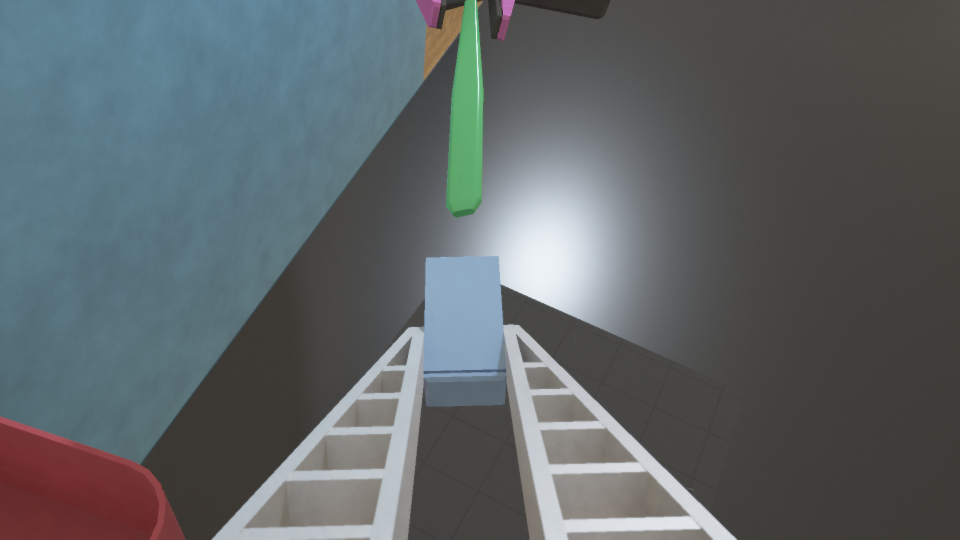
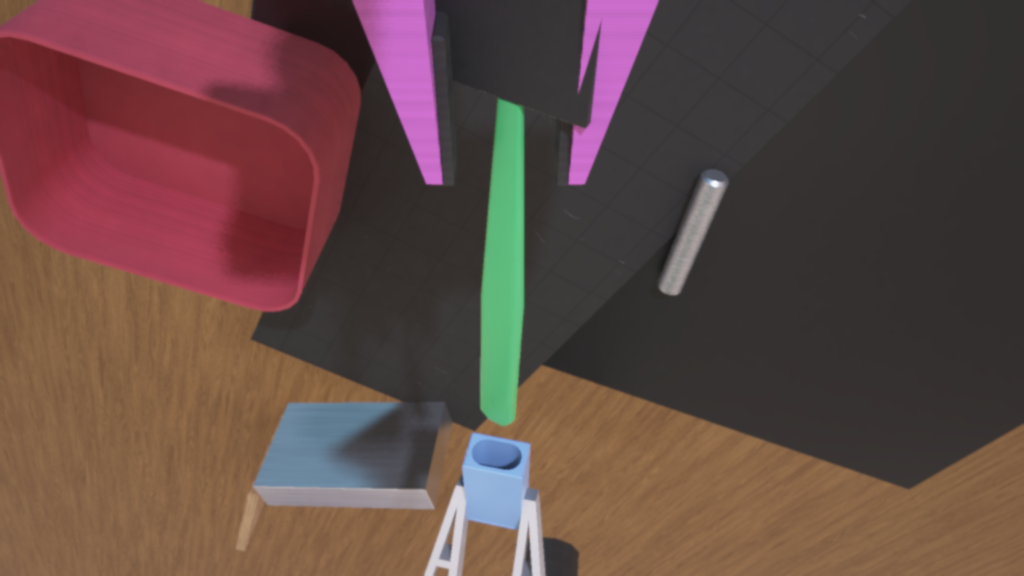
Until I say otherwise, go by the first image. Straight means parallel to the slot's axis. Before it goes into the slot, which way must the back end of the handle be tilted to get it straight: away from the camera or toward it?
The back end must be tilted 2° away from the camera.

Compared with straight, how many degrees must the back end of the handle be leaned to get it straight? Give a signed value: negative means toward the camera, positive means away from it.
+2°

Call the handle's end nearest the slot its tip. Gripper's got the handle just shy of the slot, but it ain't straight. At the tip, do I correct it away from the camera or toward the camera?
Toward

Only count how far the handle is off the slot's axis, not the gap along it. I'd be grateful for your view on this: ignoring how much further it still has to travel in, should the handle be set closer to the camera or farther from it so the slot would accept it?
farther

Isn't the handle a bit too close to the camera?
Yes

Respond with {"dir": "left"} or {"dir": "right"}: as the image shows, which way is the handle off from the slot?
{"dir": "right"}

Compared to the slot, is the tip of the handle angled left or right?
Left.

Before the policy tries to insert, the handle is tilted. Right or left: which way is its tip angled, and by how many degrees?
Left, 2 degrees
